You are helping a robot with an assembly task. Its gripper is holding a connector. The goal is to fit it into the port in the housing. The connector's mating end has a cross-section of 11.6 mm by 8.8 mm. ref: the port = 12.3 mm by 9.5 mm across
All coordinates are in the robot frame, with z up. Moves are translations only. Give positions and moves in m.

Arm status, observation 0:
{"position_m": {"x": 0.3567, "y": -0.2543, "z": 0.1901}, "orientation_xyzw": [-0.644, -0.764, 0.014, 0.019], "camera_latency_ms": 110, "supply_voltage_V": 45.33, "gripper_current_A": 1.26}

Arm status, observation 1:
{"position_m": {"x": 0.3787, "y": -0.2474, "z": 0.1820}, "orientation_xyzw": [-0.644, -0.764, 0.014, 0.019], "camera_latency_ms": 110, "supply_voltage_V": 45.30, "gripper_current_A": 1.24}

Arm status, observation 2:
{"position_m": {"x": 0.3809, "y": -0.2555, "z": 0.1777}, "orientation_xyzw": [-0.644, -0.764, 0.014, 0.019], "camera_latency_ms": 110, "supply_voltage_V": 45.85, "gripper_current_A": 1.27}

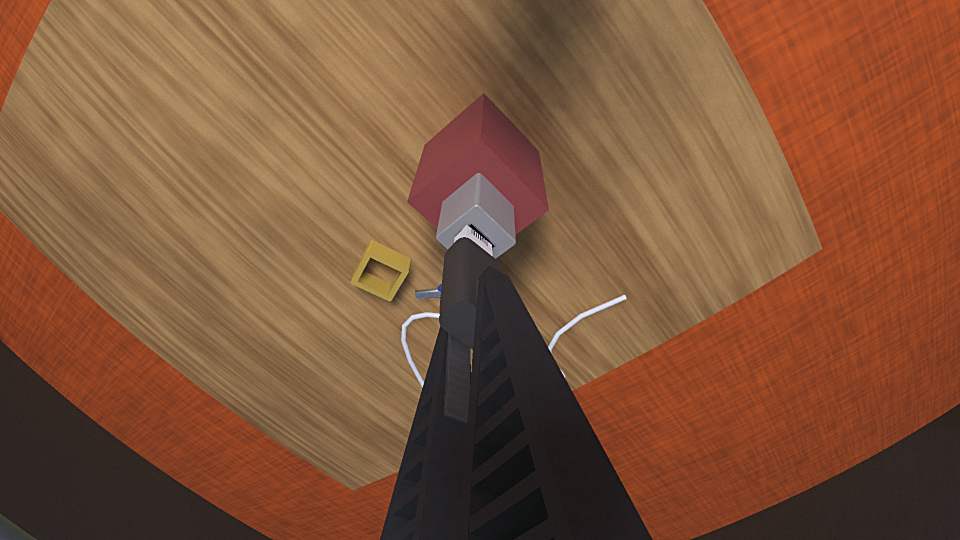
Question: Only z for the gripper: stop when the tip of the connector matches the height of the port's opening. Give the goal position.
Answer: {"x": 0.3809, "y": -0.2555, "z": 0.1756}
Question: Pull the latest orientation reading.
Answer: [-0.644, -0.764, 0.014, 0.019]
